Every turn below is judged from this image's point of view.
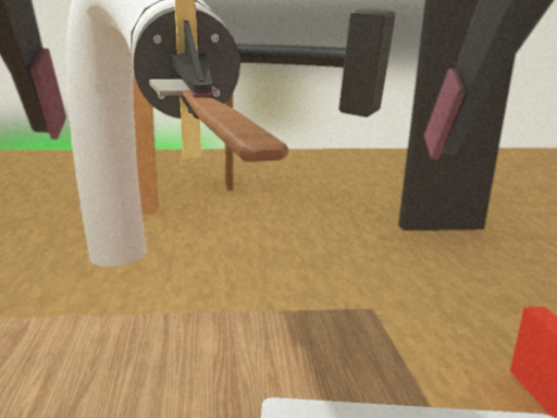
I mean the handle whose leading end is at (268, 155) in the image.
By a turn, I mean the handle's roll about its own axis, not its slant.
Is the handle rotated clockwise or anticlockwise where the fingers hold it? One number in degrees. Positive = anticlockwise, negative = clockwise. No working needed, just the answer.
-2
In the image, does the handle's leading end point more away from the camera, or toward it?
toward
